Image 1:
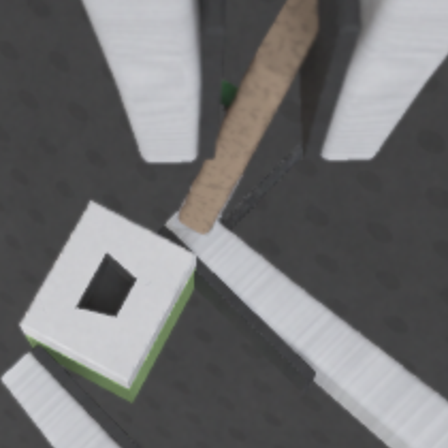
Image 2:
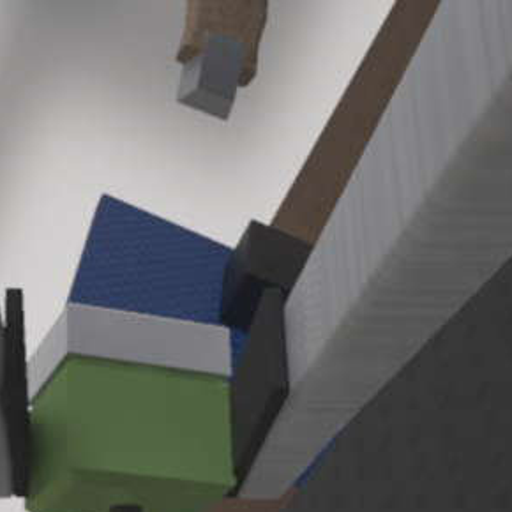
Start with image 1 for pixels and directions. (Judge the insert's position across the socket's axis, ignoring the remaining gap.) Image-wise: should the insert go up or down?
Down

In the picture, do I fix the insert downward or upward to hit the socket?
Fix it downward in the picture.

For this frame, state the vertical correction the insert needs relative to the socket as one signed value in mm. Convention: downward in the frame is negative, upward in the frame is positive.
-2.7 mm

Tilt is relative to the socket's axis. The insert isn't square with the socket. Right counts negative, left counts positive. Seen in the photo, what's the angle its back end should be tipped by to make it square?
10°

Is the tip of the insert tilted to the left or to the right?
The tip is tilted to the left.

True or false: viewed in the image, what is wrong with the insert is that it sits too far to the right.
True

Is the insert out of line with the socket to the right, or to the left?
right

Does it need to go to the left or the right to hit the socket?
left

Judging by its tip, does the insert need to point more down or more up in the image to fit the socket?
up

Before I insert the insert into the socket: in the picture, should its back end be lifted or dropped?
Dropped
